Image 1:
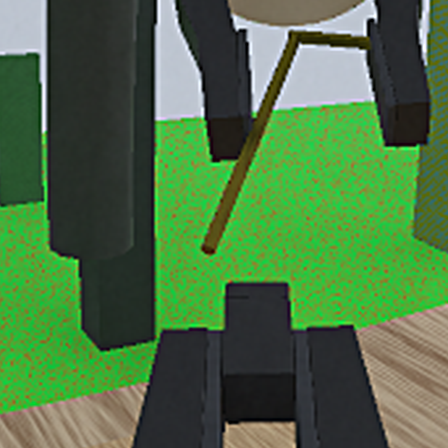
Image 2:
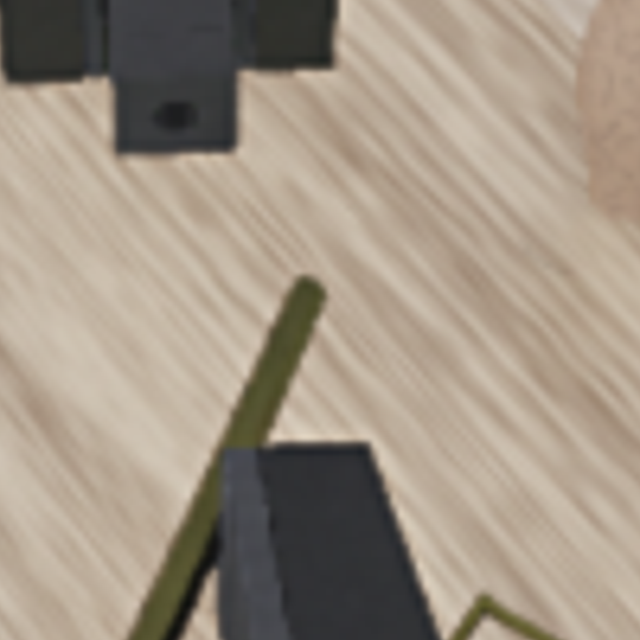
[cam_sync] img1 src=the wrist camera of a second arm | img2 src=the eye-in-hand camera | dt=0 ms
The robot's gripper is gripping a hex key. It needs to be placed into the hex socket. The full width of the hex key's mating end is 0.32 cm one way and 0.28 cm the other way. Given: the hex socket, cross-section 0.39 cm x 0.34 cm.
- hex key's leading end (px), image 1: (207, 251)
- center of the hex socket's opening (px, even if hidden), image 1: (257, 305)
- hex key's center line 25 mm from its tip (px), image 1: (247, 154)
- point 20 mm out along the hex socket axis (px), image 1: (256, 243)
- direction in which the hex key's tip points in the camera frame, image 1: [-0.28, 0.70, -0.65]
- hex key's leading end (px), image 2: (308, 291)
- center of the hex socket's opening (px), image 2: (176, 117)
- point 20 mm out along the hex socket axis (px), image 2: (191, 309)
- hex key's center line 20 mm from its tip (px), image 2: (249, 427)
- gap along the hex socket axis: 18.5 mm
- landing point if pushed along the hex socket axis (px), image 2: (286, 115)
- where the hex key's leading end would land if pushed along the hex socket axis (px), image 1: (203, 308)

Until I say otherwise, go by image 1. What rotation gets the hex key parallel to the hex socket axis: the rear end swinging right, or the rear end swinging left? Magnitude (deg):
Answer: 16° left

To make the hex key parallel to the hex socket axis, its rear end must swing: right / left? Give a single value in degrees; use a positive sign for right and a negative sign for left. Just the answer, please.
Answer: -16

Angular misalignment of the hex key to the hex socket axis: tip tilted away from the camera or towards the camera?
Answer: away

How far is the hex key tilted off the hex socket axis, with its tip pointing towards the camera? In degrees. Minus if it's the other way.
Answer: -24

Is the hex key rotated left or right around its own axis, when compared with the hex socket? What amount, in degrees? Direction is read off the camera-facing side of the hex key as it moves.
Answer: Hard to tell from this view: somewhere between 33° left and 7° right. A closer look or another angle would help.

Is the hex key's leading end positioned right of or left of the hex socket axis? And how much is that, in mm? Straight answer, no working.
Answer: 9.0 mm left

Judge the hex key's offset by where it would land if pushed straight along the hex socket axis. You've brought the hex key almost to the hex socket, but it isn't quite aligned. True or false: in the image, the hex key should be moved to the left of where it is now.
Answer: False
